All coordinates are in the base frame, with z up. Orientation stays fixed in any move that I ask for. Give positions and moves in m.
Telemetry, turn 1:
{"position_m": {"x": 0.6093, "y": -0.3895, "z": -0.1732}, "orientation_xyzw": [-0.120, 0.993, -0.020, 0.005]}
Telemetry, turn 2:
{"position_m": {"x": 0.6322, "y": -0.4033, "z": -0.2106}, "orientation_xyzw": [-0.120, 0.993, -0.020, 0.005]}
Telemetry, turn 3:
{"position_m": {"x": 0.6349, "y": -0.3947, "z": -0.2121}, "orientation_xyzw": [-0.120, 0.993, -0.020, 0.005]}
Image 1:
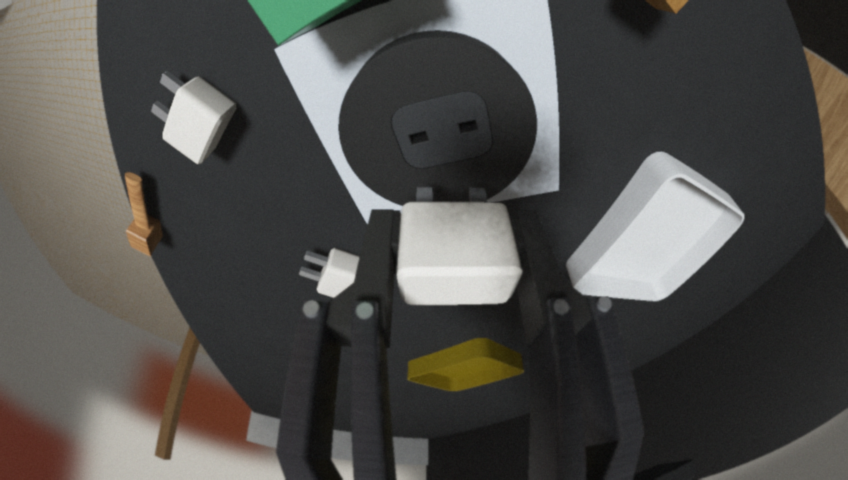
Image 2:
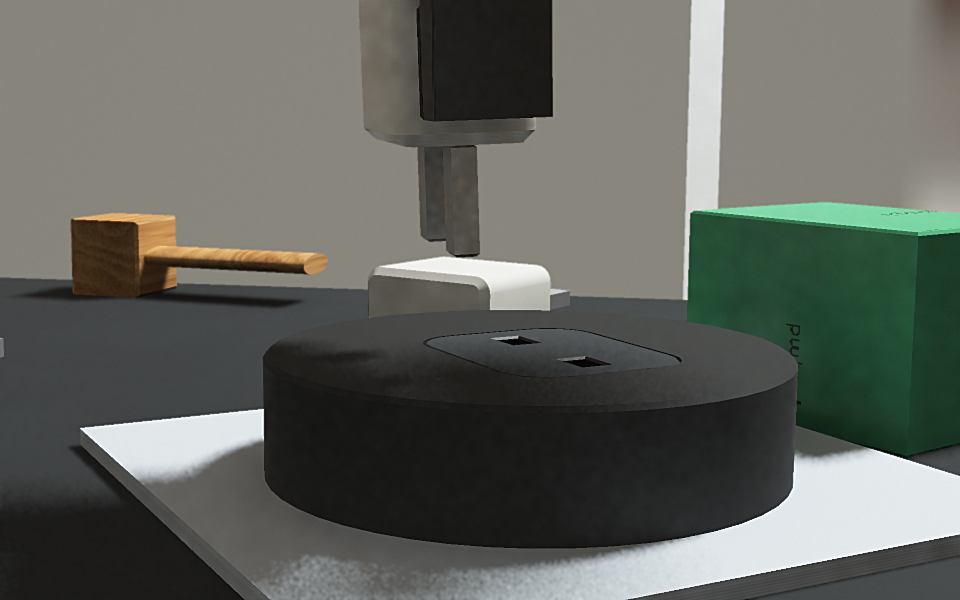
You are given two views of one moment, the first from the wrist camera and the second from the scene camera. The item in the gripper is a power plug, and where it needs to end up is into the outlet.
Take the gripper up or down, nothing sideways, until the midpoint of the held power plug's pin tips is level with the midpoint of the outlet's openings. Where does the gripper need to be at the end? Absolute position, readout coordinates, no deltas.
{"x": 0.6349, "y": -0.3947, "z": -0.2302}
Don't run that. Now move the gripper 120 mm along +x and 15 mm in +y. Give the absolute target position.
{"x": 0.7549, "y": -0.3797, "z": -0.2121}
